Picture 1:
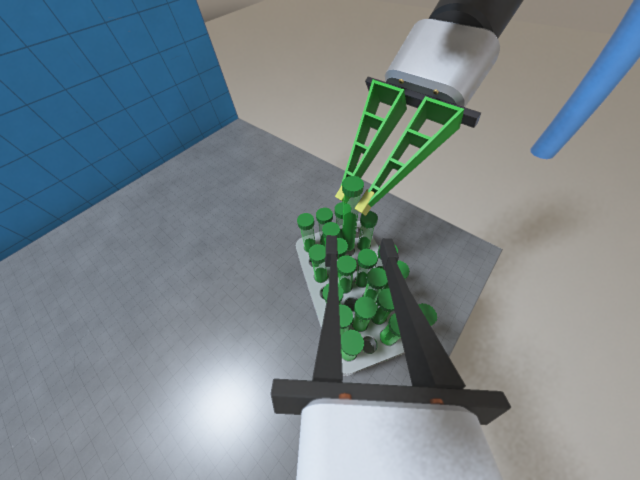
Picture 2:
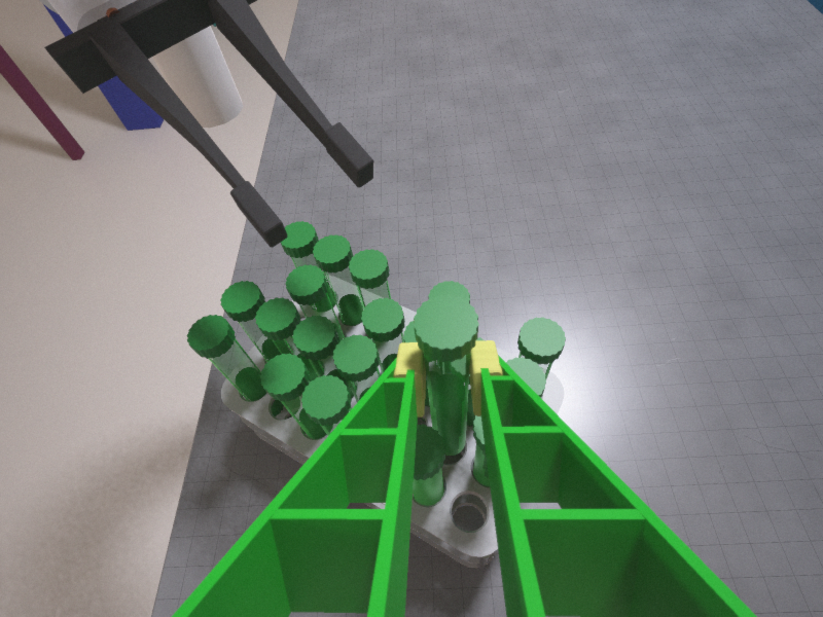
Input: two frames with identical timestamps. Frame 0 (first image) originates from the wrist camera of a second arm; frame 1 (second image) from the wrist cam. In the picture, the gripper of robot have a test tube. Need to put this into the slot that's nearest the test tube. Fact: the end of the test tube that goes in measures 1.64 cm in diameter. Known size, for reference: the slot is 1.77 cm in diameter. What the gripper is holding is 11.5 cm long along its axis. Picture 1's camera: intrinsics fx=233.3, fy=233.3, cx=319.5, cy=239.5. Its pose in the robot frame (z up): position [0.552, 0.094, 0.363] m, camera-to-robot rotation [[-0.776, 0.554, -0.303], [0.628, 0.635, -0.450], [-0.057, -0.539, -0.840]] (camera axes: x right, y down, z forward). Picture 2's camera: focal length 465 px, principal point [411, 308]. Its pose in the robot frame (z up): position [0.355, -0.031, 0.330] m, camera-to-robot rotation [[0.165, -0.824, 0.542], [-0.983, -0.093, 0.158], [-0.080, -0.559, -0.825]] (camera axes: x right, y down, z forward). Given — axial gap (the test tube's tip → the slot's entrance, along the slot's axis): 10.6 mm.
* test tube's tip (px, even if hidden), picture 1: [348, 246]
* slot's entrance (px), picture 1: [347, 250]
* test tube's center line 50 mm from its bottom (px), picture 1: [349, 224]
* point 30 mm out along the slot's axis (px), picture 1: [349, 238]
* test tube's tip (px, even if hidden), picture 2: [449, 440]
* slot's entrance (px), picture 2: [448, 446]
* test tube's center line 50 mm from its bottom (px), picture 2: [448, 402]
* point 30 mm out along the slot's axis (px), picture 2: [448, 427]
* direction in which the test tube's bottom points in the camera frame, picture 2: [0.08, 0.56, 0.82]
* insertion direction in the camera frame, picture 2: [0.08, 0.56, 0.83]
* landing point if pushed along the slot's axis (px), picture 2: [449, 446]
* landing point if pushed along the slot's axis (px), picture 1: [347, 250]

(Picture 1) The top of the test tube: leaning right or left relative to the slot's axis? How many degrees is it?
0°

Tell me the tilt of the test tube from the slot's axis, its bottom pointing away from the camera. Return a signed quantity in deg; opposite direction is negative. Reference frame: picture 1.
0
